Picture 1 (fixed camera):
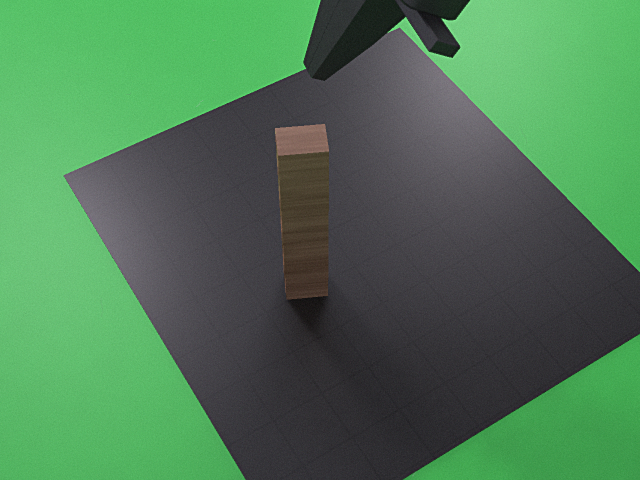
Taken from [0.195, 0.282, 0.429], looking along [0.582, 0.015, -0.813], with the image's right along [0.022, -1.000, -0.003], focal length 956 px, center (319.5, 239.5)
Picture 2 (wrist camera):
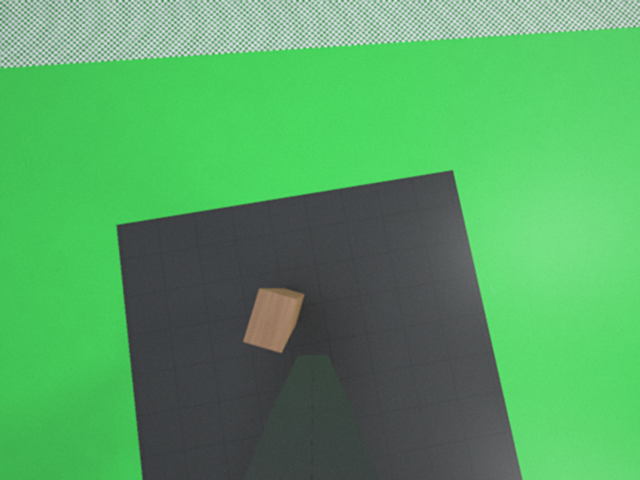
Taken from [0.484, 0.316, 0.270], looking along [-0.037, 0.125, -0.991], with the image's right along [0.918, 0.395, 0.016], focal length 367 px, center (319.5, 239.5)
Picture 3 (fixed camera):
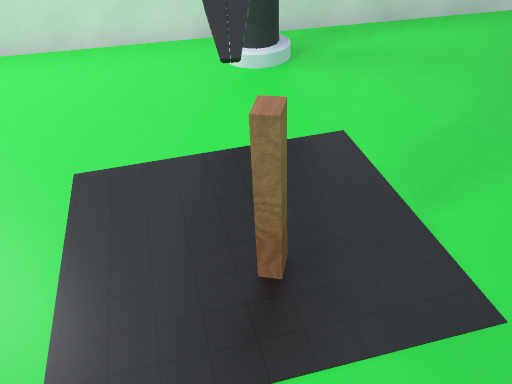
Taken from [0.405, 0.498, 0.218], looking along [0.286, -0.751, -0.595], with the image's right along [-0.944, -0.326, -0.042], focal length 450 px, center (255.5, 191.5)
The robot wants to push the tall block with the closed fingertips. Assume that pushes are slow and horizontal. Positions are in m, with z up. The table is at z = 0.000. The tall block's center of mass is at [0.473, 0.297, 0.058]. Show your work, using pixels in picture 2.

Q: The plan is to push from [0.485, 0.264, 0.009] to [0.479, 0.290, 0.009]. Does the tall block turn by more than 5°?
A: Center of mass: [282, 311]
Path: [285, 358] to [293, 320]
Looking along the push, its line passes 0.005 m right of the center of mass.
Pushing on the right turns it counterclockwise.
Answer: Yes
